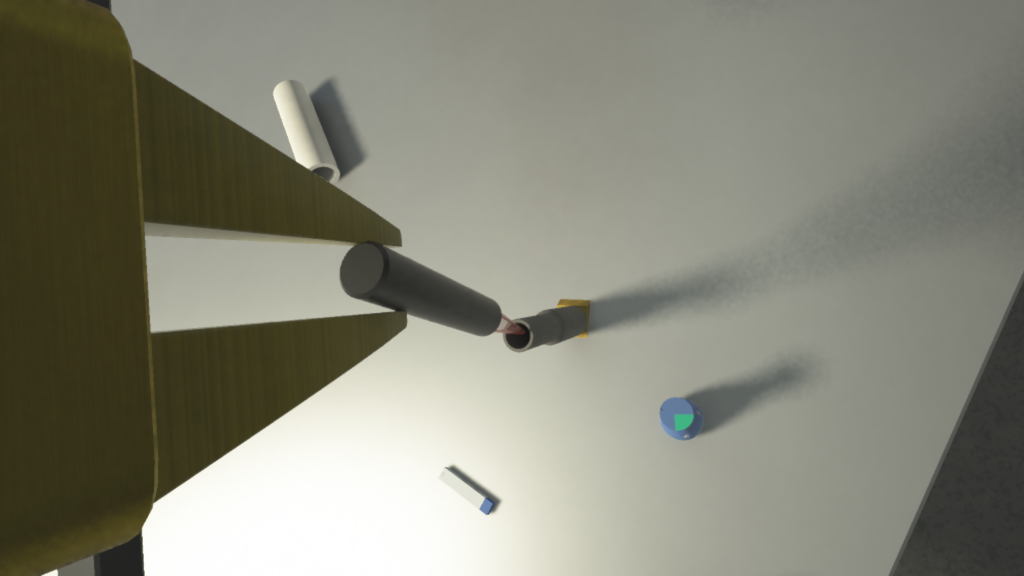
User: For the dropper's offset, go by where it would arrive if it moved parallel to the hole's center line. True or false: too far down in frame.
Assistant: False
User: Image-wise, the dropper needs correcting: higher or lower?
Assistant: Lower
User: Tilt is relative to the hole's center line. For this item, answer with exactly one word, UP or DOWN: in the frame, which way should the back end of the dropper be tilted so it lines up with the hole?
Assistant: DOWN
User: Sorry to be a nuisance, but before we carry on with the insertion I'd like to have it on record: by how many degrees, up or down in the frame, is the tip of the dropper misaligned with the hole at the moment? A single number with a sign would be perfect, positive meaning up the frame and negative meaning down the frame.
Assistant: -12°
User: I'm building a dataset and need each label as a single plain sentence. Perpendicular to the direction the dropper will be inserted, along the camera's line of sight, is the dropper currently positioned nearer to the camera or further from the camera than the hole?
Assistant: It is positioned nearer to the camera.
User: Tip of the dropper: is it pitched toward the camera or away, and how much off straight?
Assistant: Away, 4°
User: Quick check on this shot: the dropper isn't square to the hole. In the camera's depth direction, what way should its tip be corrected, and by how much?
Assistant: Toward the camera, 4°
